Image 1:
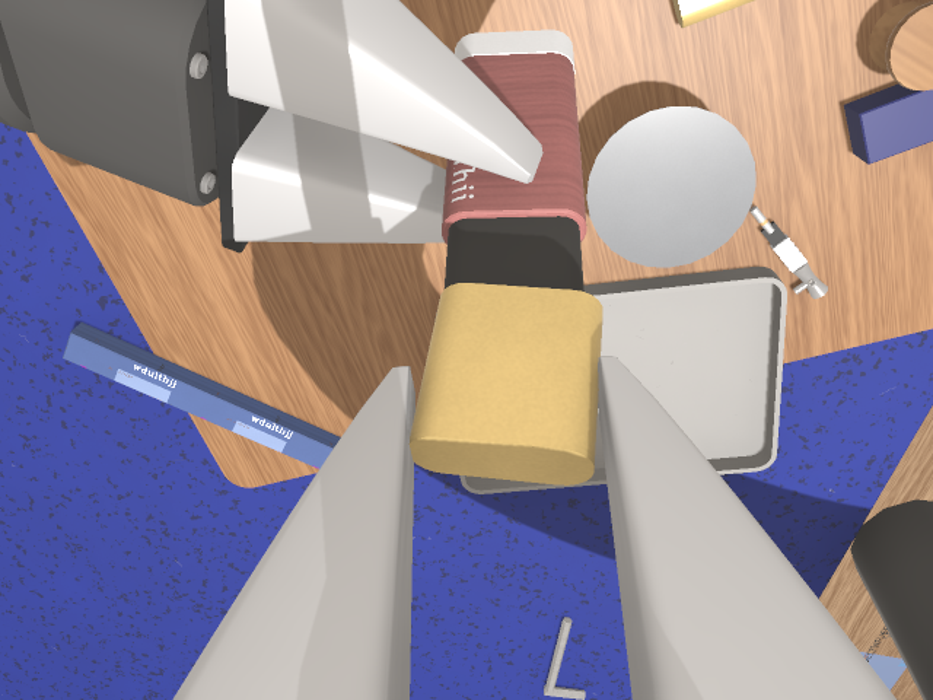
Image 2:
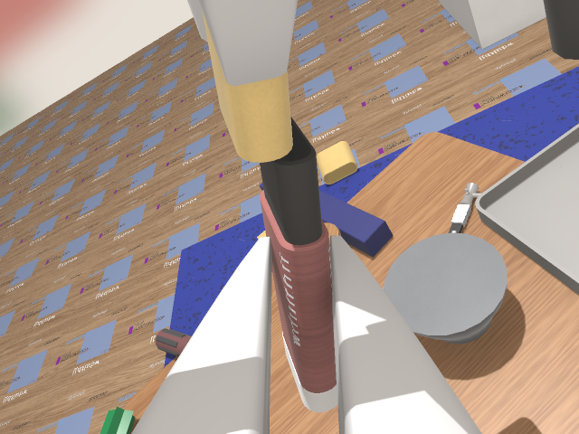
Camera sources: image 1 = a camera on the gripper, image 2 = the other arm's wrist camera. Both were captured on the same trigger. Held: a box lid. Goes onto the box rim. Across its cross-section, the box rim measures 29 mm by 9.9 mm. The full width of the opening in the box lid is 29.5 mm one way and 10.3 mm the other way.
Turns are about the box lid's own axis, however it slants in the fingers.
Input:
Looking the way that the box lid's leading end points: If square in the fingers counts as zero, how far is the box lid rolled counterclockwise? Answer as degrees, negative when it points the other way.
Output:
0

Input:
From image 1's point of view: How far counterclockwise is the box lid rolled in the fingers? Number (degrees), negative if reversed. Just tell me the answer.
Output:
0
